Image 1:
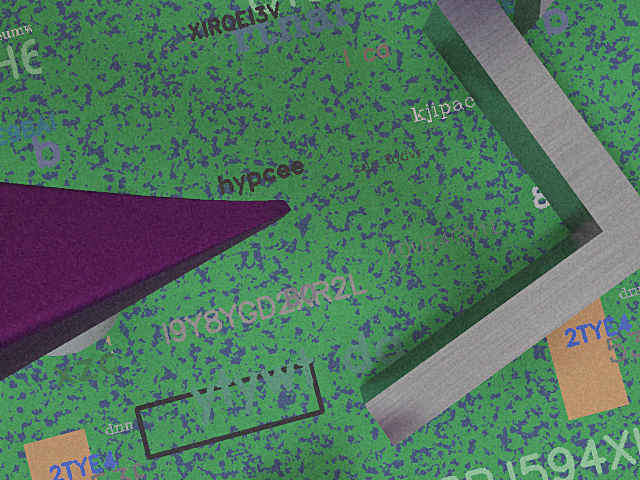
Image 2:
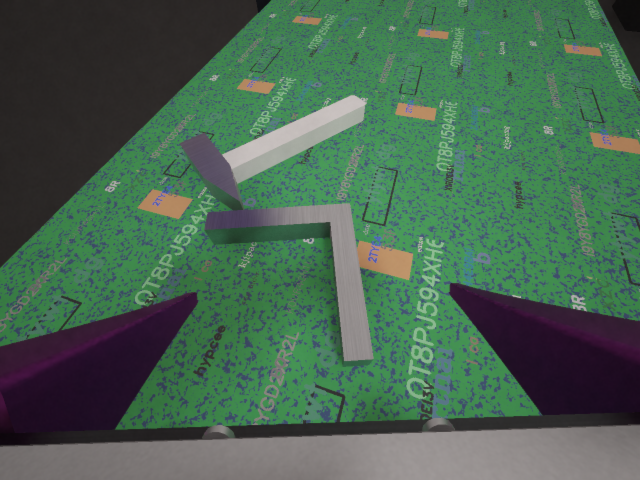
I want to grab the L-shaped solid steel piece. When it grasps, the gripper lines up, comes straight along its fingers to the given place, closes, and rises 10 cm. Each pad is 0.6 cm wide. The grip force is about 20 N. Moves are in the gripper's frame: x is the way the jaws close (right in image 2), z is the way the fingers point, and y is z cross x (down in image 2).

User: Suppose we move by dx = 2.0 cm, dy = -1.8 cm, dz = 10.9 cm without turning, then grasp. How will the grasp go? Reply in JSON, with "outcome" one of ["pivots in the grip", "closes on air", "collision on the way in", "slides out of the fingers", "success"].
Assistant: {"outcome": "closes on air"}

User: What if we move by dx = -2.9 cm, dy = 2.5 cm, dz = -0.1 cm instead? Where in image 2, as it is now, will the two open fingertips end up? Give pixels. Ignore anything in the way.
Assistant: (141, 351) and (383, 343)

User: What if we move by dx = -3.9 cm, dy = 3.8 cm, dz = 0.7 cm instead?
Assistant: (133, 365) and (357, 357)
